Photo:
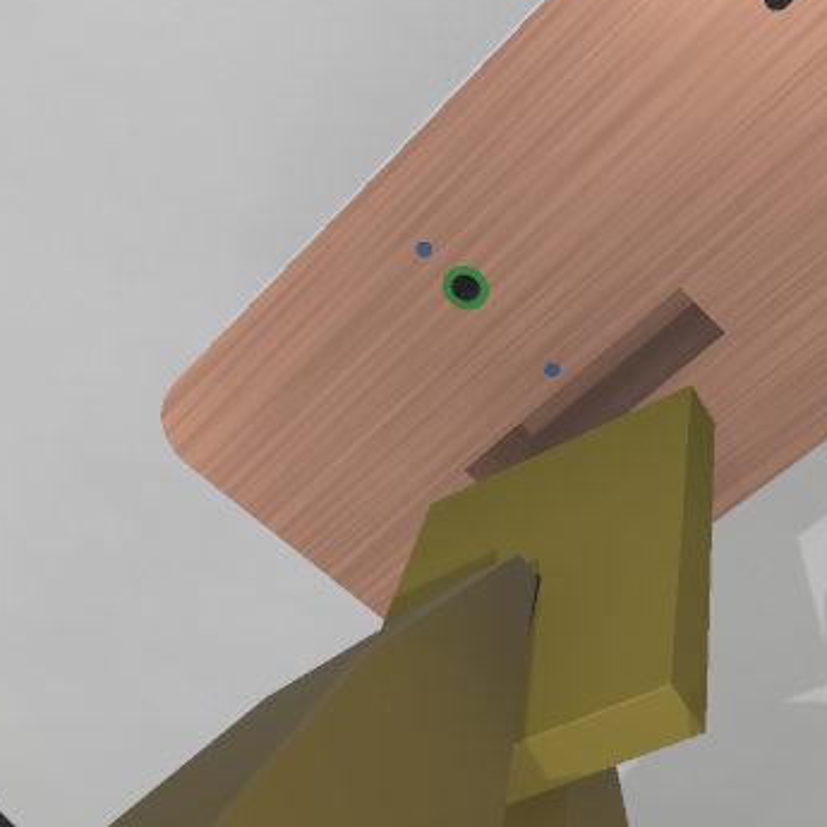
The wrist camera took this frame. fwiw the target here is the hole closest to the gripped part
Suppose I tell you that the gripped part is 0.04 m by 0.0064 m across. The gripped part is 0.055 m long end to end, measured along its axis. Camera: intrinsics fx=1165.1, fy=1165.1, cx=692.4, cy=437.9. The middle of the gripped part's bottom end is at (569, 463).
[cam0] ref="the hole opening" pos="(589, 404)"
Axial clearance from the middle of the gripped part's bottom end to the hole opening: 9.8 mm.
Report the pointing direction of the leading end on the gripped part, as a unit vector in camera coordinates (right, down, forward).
[0.03, -0.51, 0.86]

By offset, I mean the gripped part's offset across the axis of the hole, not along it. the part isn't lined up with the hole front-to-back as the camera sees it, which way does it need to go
forward, toward the camera

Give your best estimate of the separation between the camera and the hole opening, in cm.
16.1 cm

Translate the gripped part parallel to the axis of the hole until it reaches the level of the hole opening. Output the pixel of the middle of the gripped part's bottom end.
(579, 427)

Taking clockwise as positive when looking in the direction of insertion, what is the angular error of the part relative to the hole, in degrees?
14°

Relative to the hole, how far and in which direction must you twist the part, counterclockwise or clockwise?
Twist it 14° counterclockwise.

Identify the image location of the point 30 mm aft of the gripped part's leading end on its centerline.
(536, 609)

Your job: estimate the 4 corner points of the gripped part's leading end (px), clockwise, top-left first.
(431, 503), (691, 383), (715, 422), (457, 537)

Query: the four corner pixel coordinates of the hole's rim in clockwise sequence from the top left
(463, 470), (680, 287), (725, 333), (508, 509)

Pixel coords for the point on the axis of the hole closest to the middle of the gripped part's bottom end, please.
(579, 439)

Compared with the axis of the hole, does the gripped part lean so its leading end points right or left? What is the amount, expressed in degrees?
Left, 1 deg
